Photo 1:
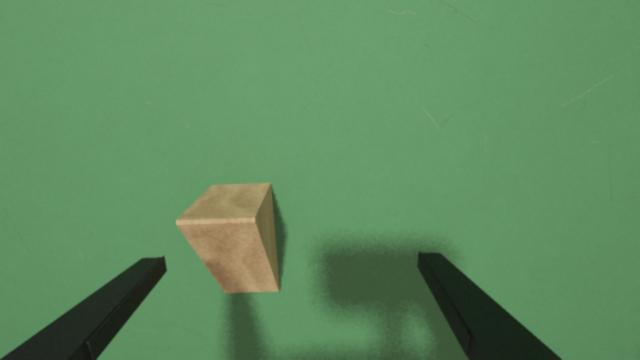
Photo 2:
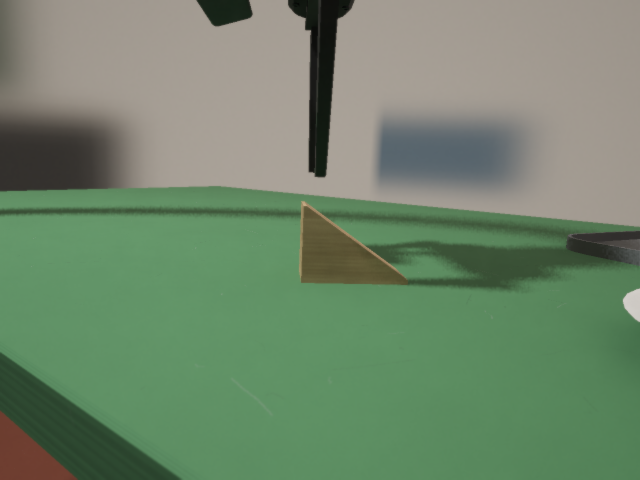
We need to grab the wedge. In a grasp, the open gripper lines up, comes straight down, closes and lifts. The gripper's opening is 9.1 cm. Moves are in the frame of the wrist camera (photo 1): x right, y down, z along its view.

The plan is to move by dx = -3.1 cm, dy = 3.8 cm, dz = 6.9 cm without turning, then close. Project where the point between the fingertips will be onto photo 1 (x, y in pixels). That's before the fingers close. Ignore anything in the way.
[248, 297]

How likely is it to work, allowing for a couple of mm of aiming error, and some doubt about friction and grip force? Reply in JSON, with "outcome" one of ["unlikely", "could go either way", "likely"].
{"outcome": "unlikely"}

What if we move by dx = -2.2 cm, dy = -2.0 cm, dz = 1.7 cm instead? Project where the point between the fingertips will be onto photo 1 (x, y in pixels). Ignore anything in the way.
[241, 202]

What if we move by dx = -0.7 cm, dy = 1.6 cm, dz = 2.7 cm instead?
[280, 283]
